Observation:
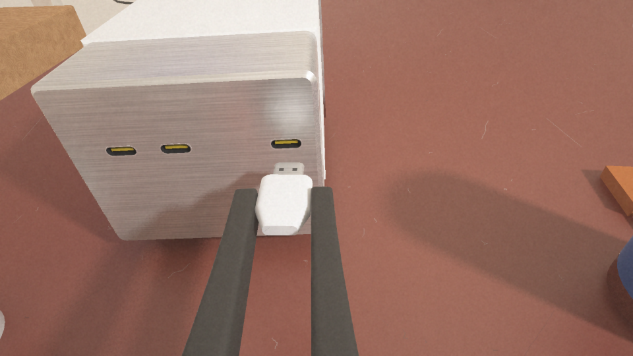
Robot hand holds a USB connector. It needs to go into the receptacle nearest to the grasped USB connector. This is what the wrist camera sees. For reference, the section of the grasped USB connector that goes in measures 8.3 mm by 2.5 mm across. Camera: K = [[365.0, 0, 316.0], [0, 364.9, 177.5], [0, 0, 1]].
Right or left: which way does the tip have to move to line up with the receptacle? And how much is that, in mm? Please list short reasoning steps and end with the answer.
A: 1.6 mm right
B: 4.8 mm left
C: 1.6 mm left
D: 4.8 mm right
Tip at (289, 165), receptacle at (286, 143)
Gap along the axis ≈ 7.3 mm
Pushed straight in, it lands at (290, 150)
Its miss has a component of 5.4 px right
Scale that way ≈ 3.41 px/mm
Offset = 5.4 / 3.41 = 1.6 mm
Final answer: C

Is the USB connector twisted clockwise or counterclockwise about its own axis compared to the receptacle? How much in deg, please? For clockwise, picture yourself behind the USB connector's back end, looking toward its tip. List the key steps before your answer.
Across its tip, its midline runs from (275, 165) to (304, 165)
Matched to the receptacle, that would run from (275, 166) to (304, 165)
So it's rolled about 2° clockwise
Final answer: clockwise, 2 degrees

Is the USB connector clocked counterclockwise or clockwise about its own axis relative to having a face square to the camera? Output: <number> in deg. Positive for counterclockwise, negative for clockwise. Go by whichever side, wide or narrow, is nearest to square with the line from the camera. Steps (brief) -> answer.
Across its tip, its midline runs from (275, 165) to (304, 165)
Square to the camera, that would run from (275, 163) to (303, 167)
So it's rolled about 11° counterclockwise
Final answer: +11

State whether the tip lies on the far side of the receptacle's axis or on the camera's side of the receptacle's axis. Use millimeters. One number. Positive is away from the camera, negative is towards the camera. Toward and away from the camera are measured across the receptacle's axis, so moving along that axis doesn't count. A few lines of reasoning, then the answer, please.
Tip at (289, 165), receptacle at (286, 143)
Gap along the axis ≈ 7.3 mm
Pushed straight in, it lands at (290, 150)
Its miss has a component of 6.0 px away from the camera
Scale that way ≈ 2.78 px/mm
Offset = 6.0 / 2.78 = 2.2 mm
Final answer: +2.2

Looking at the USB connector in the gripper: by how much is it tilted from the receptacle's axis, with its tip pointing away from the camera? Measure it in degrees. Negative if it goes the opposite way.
0

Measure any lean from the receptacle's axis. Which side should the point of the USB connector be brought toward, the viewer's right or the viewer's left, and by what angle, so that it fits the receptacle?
The viewer's left, 2°

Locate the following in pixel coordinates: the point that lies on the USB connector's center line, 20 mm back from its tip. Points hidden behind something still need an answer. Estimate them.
(282, 216)

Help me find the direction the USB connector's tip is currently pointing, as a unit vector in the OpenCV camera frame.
[0.03, -0.63, 0.77]

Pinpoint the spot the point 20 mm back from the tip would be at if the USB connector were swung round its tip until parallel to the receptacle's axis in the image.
(284, 217)

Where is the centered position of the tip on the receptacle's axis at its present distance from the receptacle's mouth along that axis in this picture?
(284, 159)

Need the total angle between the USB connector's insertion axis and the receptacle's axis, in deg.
2 degrees
